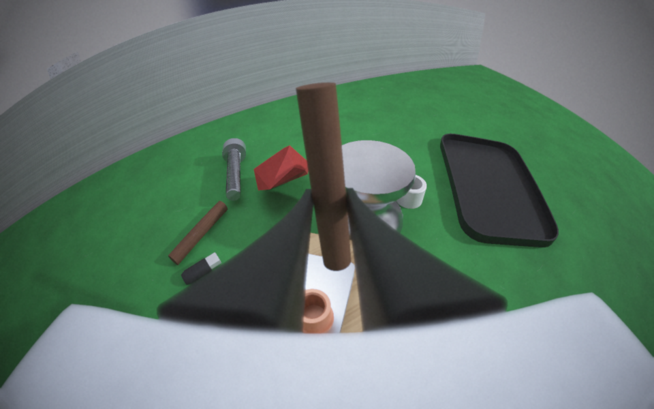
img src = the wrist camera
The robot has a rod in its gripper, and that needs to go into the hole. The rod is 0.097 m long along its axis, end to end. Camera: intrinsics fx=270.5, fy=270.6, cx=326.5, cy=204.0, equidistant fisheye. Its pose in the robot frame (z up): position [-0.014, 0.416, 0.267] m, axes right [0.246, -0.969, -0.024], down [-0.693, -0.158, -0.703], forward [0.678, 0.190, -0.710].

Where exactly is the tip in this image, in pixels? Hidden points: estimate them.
(337, 261)

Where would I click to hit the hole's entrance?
(311, 305)

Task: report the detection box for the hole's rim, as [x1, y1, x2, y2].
[298, 293, 324, 317]

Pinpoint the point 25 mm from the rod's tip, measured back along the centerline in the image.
(333, 227)

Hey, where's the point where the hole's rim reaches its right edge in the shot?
(324, 304)

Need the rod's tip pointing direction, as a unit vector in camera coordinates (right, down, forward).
[0.11, 0.84, 0.54]

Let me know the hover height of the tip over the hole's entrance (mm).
46.1

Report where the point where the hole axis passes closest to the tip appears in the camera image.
(305, 273)

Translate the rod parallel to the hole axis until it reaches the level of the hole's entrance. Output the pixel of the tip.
(336, 295)

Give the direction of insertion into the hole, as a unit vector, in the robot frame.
[0.00, 0.00, -1.00]

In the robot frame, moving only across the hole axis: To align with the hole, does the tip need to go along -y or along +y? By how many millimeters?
15.3 mm +y

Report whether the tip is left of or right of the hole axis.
right

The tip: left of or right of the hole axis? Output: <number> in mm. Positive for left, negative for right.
-18.3

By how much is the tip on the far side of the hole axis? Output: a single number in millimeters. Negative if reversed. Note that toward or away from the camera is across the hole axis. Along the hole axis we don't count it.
6.6

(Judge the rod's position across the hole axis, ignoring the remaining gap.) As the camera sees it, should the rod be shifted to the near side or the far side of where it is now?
the near side

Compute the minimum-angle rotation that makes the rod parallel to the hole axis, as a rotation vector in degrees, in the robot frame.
[8, -11, 0]

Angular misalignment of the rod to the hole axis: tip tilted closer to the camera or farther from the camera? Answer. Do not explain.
closer
